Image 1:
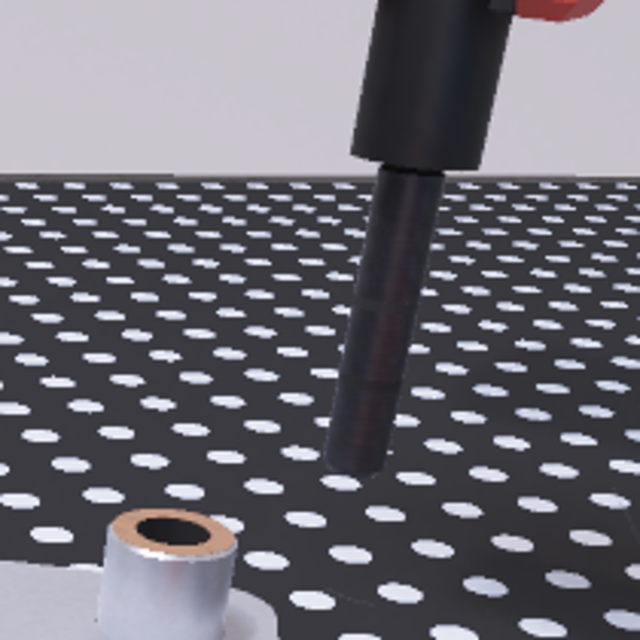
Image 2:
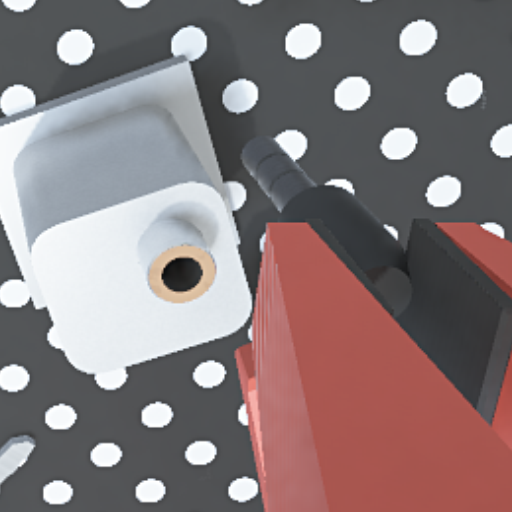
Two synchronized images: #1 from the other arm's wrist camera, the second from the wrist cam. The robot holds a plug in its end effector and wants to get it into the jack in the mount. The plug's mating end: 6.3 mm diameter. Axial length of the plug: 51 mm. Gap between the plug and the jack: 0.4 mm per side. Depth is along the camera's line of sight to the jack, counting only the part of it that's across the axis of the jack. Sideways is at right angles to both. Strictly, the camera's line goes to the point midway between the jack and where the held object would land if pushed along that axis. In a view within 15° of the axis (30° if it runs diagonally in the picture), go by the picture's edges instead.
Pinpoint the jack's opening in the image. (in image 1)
(173,531)

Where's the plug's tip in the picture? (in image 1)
(352,471)

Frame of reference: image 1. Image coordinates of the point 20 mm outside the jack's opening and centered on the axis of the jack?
(203,318)

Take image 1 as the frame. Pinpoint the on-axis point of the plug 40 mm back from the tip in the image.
(437,44)

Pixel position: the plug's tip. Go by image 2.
(259,152)

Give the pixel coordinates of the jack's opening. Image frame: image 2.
(182,274)

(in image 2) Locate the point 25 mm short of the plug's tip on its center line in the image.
(308,211)

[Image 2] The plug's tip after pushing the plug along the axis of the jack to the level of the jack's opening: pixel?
(257,149)

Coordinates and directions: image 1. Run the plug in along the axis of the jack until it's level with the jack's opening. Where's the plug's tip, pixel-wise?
(349,484)

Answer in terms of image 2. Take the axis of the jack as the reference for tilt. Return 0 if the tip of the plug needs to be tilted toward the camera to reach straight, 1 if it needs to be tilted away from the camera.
0

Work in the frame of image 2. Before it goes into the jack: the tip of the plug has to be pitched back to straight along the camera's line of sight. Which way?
Toward the lens

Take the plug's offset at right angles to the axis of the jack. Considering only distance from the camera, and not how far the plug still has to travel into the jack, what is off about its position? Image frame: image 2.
It is too close to the camera

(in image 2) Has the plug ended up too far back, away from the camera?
No
